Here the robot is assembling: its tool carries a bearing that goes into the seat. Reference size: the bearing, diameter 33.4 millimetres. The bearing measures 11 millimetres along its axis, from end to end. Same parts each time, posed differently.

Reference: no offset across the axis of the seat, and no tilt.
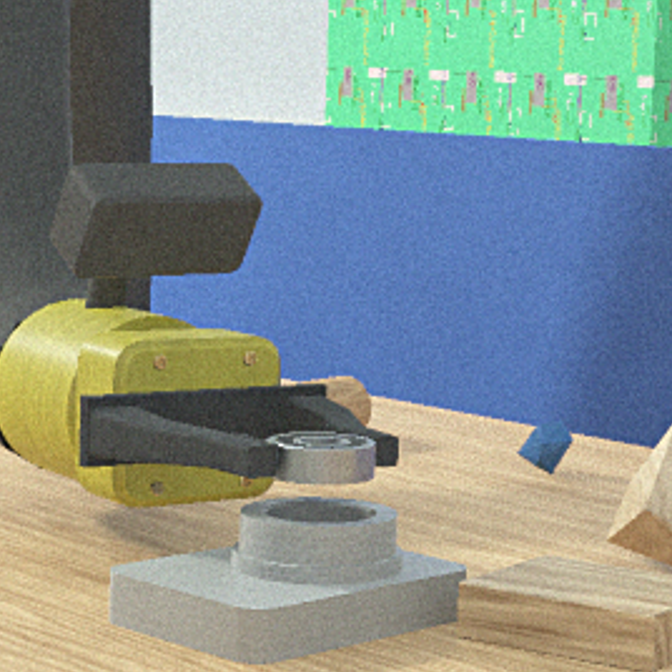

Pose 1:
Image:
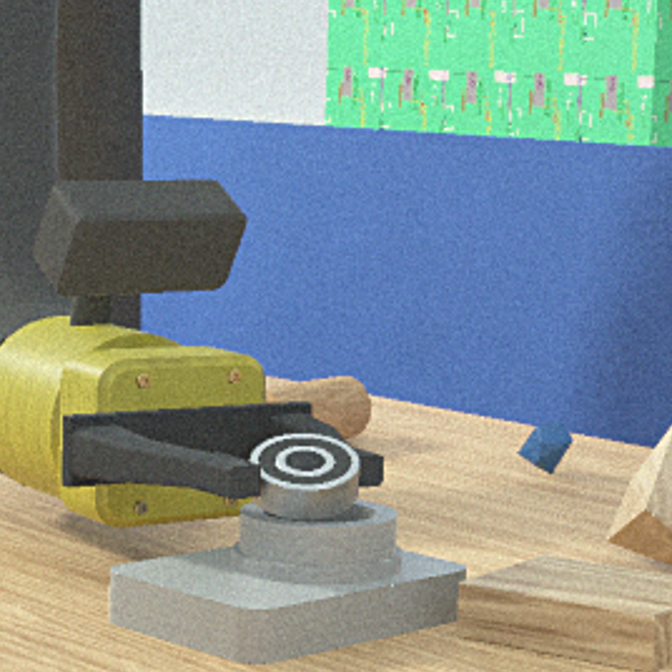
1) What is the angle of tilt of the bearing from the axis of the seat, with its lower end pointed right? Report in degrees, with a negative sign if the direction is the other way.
0

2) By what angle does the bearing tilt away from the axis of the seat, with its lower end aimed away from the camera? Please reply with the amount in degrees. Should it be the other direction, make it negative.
21

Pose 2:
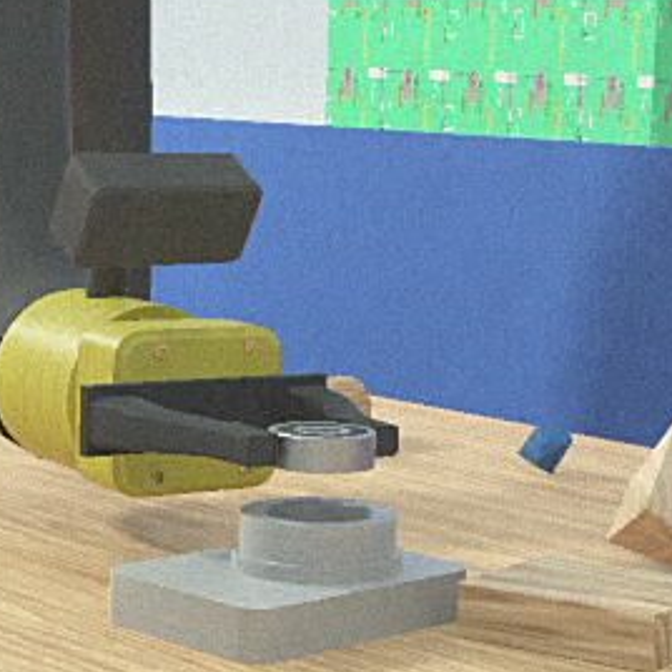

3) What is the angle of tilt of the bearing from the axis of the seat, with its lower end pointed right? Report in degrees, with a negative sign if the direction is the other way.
0

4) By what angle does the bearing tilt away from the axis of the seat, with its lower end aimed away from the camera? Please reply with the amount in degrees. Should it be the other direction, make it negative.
0

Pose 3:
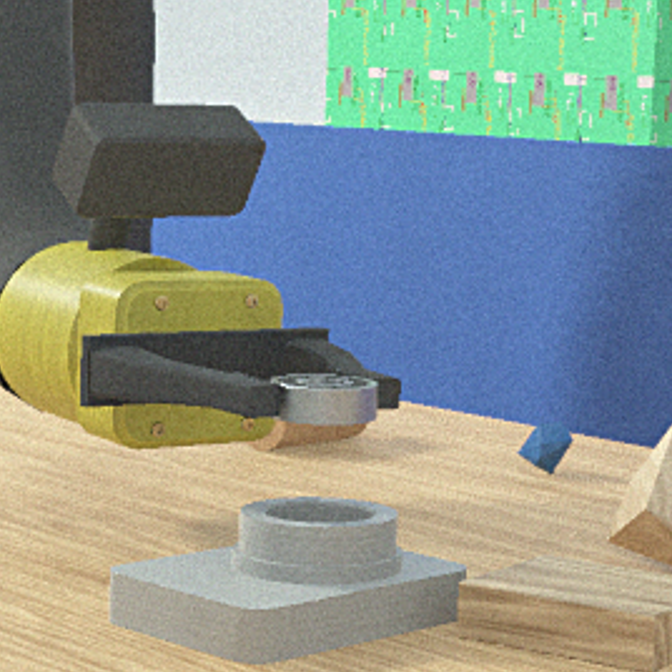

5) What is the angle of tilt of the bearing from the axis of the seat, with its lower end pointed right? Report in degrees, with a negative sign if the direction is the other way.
0

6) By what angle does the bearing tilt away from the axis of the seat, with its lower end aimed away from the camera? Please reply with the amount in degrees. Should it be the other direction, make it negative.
0

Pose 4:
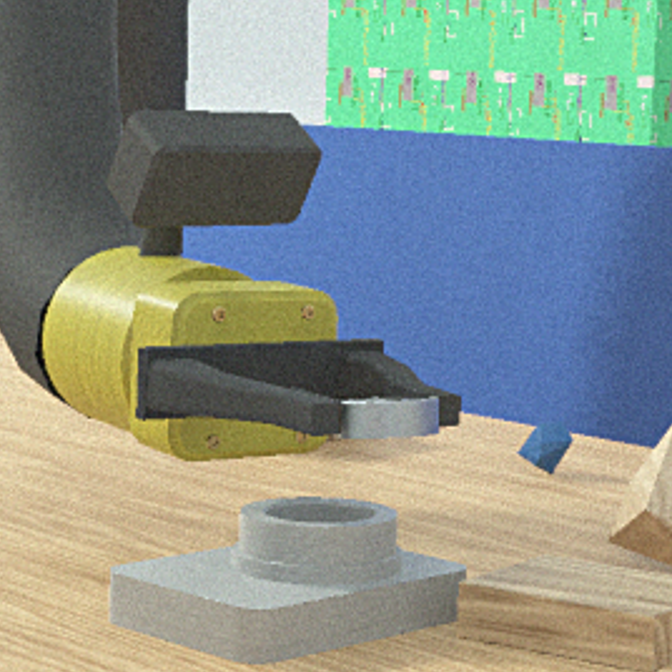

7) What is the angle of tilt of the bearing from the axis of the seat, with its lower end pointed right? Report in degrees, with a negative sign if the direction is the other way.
4

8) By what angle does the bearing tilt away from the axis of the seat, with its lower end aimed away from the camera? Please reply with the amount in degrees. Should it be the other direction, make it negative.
-6

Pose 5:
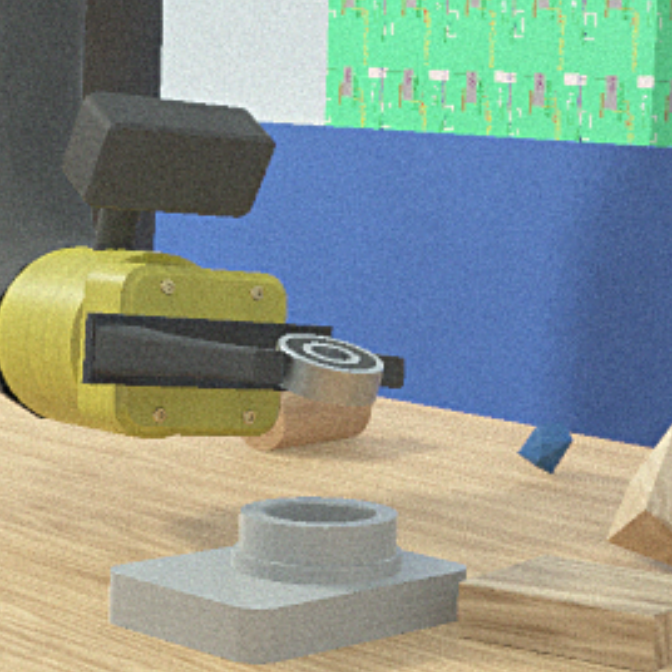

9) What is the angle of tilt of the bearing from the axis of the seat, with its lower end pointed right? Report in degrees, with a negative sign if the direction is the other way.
-11

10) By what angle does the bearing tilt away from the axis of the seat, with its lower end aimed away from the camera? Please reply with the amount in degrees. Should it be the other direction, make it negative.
10

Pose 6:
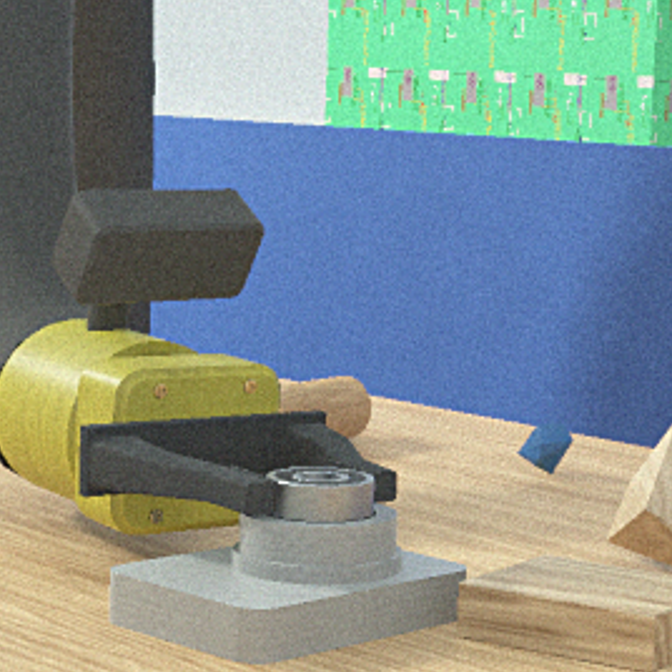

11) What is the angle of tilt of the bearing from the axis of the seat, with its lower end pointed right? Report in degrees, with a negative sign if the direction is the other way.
0

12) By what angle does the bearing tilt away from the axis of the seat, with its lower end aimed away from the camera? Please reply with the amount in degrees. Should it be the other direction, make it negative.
0

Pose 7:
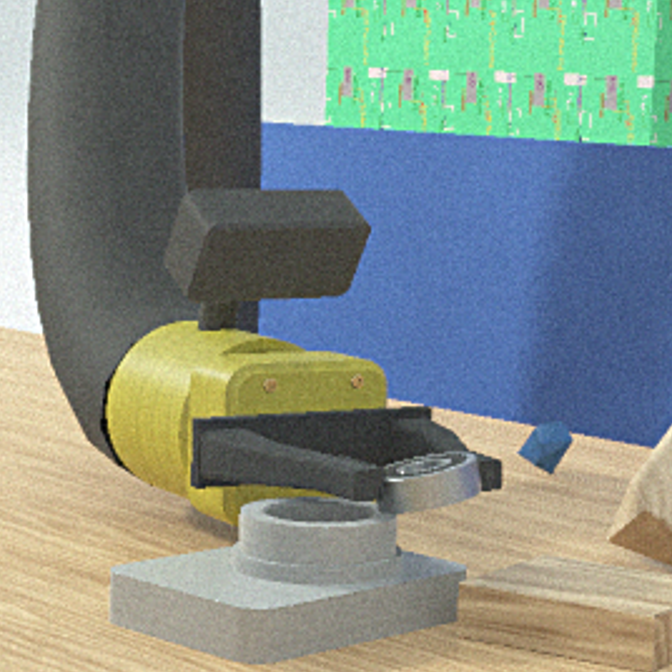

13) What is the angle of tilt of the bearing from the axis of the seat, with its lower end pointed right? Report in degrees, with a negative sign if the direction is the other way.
13

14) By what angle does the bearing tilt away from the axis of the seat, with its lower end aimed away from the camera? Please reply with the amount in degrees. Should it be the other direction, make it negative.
1
